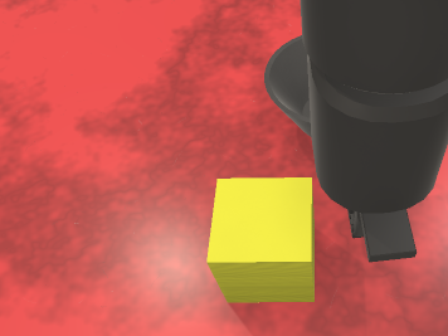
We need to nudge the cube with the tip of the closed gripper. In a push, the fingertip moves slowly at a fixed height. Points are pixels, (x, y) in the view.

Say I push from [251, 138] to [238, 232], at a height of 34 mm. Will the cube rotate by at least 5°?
Yes
